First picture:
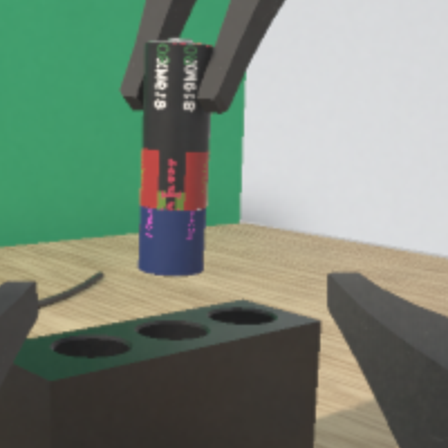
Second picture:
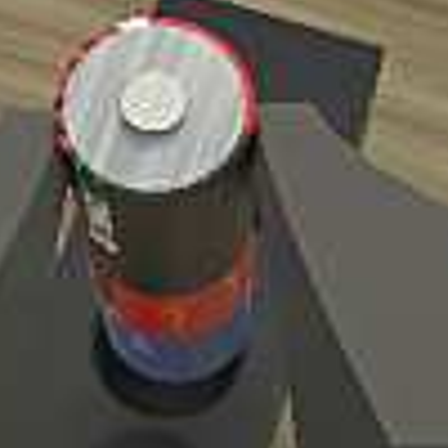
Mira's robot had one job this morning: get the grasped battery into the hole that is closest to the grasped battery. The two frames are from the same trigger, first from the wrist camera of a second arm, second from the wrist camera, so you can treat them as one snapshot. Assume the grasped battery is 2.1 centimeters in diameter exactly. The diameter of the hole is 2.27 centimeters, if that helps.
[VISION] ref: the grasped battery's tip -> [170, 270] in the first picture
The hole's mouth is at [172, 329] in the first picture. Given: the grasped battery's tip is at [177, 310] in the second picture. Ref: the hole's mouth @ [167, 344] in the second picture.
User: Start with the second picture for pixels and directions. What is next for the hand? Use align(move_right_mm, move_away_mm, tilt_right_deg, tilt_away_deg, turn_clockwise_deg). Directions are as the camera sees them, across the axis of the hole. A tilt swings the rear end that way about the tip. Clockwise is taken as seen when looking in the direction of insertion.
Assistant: align(-1.7, 0.9, 1, 0, 0)
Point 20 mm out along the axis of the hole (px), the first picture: [174, 269]
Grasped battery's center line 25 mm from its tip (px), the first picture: [173, 192]
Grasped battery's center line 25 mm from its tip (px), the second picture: [171, 251]
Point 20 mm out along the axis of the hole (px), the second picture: [165, 304]
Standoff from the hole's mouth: 19.3 mm
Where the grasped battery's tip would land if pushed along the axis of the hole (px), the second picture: [179, 348]
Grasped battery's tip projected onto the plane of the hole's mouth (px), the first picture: [169, 328]
